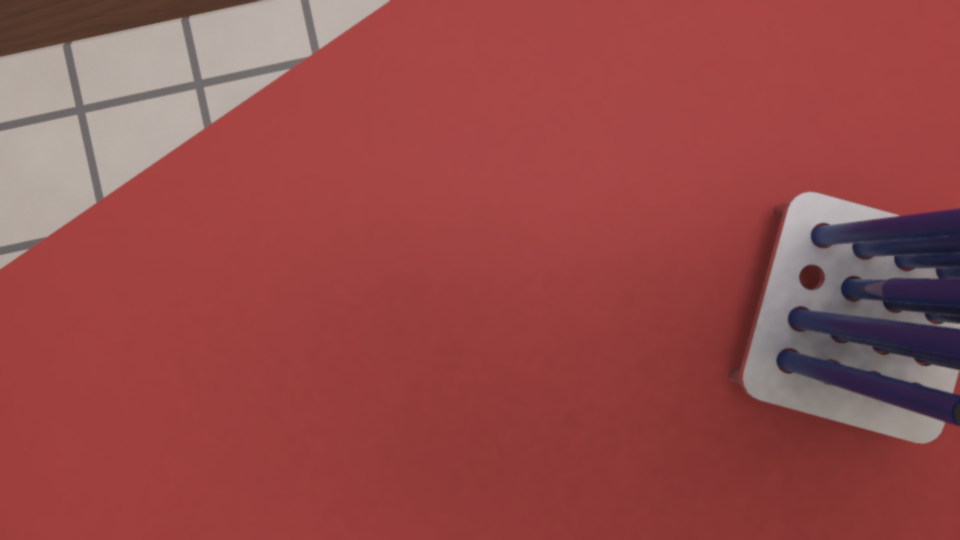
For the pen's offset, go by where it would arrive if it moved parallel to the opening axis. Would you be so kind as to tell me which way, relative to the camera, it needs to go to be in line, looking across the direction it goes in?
Toward the camera
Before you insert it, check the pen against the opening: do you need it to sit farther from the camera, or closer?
Closer
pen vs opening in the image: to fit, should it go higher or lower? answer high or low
high
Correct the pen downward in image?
No
